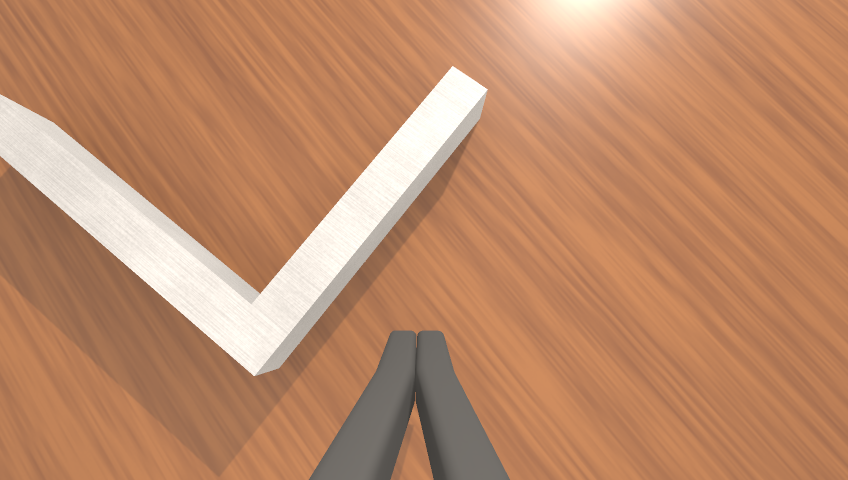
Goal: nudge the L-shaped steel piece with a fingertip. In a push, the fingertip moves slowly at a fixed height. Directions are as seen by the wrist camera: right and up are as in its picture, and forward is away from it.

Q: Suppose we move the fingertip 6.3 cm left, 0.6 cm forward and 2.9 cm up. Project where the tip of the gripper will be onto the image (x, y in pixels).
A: [212, 250]

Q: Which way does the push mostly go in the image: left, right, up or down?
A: left

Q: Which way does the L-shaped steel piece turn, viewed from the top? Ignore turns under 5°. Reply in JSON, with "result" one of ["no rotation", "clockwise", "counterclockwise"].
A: {"result": "clockwise"}
